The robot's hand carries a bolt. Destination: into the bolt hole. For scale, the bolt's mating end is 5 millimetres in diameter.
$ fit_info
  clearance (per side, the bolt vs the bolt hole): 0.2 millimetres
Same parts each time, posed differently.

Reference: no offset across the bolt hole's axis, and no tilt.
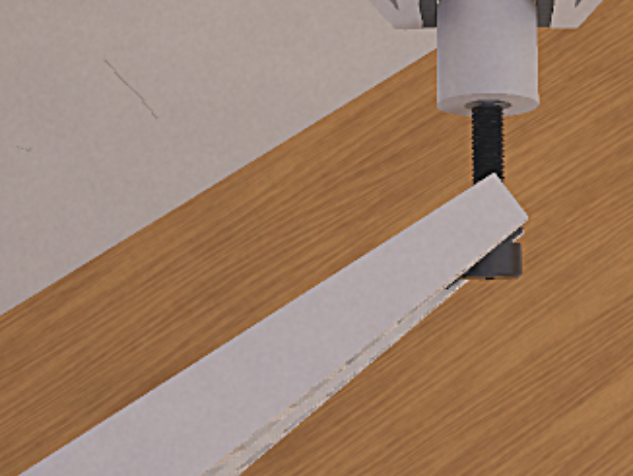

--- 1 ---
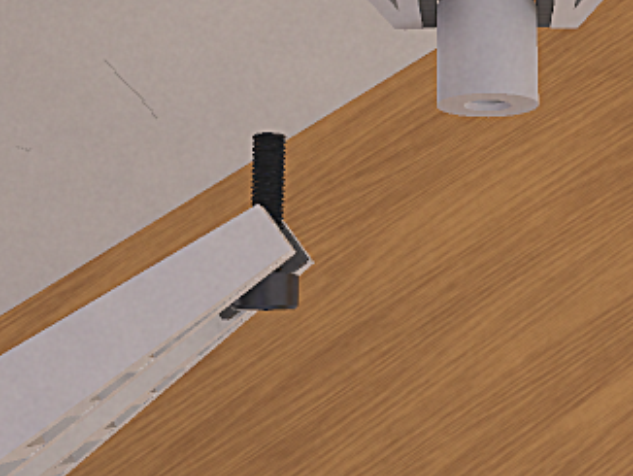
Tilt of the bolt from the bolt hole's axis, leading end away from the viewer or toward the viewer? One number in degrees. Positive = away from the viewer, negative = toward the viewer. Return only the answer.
0
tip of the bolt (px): (269, 135)
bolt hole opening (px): (487, 105)
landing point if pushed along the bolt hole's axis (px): (270, 106)
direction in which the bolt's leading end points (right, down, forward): [-0.01, -0.98, 0.18]

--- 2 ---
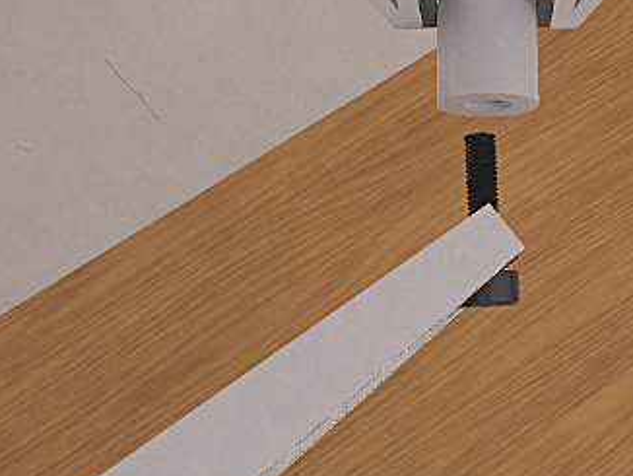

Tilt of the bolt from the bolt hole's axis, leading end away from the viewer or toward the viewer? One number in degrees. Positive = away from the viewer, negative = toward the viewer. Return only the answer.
0
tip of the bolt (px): (480, 135)
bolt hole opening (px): (487, 105)
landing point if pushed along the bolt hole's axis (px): (479, 107)
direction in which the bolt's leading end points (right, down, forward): [-0.05, -0.98, 0.17]

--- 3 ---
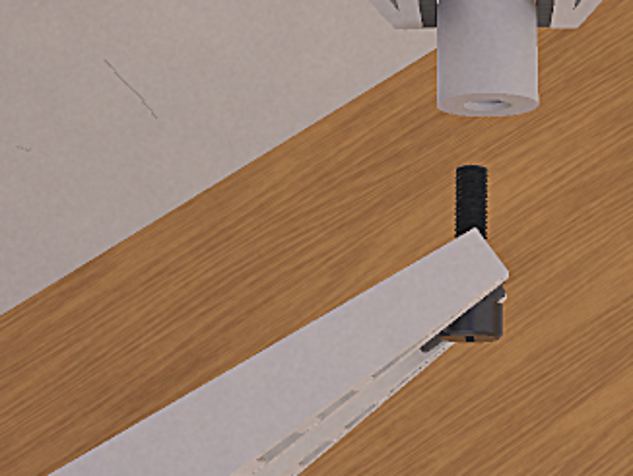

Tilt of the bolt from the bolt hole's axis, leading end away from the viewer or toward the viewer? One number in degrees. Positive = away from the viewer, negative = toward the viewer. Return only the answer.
7
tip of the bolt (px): (471, 169)
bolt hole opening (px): (487, 105)
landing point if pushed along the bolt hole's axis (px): (471, 110)
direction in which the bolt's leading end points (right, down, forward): [0.00, -0.95, 0.30]

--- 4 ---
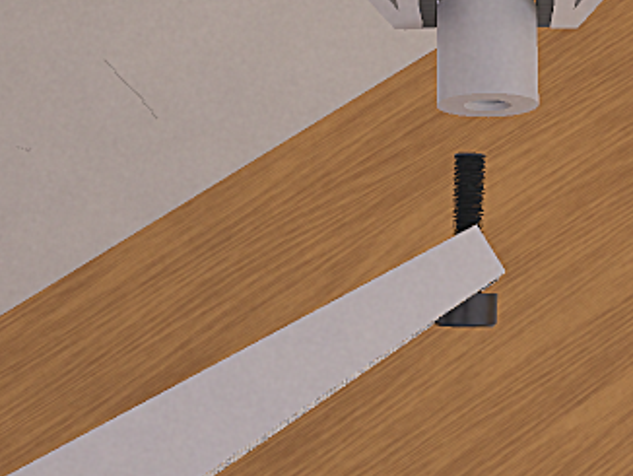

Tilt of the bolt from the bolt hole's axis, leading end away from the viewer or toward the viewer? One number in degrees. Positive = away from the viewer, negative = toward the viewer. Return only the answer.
-3
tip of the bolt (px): (470, 154)
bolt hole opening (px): (487, 105)
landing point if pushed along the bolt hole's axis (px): (469, 108)
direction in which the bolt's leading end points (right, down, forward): [0.03, -0.99, 0.12]

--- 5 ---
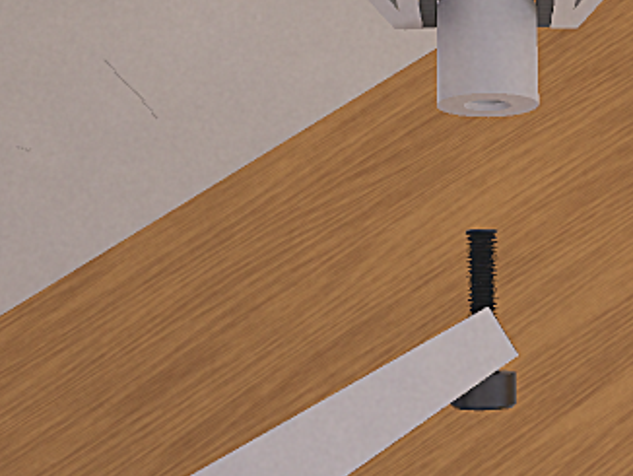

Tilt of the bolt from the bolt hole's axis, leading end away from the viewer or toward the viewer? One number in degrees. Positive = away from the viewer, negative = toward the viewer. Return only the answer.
-3
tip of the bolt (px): (481, 230)
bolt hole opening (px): (487, 105)
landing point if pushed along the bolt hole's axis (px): (480, 106)
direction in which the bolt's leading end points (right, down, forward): [-0.01, -0.99, 0.13]

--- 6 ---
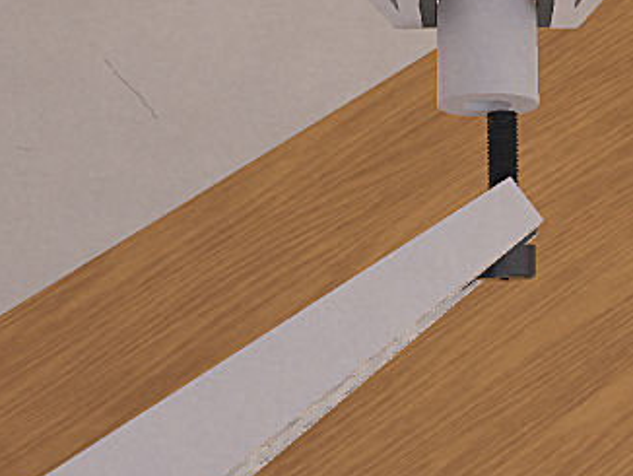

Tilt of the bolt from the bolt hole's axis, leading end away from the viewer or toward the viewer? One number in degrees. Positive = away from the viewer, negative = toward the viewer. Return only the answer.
0
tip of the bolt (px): (502, 113)
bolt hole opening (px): (487, 105)
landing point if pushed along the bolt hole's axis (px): (502, 112)
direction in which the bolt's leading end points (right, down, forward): [-0.01, -0.98, 0.18]
